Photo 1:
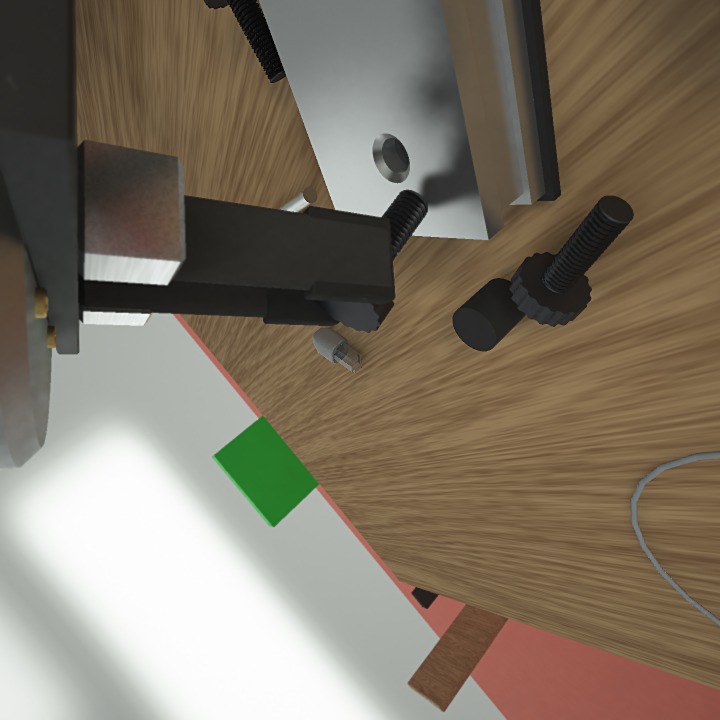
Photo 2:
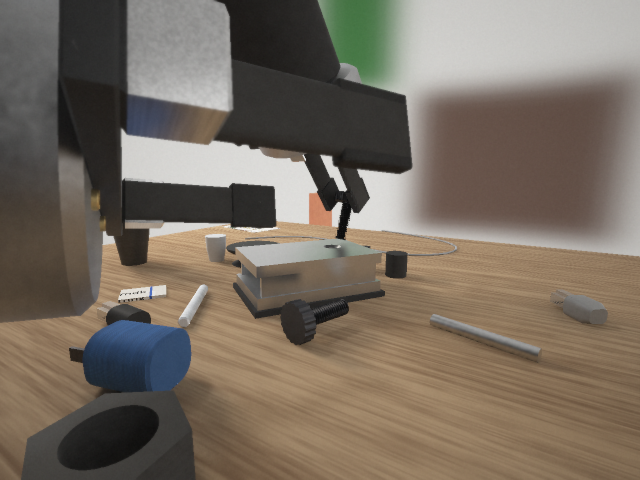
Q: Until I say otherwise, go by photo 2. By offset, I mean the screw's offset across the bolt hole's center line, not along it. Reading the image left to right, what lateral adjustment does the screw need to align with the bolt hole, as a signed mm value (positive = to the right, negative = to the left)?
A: -6.4 mm
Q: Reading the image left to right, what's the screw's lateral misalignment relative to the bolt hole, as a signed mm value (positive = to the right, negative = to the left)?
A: +6.4 mm
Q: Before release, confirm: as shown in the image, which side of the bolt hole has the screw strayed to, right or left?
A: Right
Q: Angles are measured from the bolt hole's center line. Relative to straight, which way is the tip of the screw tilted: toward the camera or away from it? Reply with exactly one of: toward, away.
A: toward
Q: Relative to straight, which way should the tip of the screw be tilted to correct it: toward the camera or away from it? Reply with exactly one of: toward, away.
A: away
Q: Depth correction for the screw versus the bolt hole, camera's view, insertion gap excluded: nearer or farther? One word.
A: nearer
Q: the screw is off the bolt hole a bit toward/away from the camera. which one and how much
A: away, 12.6 mm
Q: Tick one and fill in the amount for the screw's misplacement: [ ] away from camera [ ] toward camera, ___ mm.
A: Away from camera, 12.6 mm
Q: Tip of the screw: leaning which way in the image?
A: Left
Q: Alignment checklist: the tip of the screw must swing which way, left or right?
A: right
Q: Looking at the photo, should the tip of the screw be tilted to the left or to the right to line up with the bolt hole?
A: To the right.
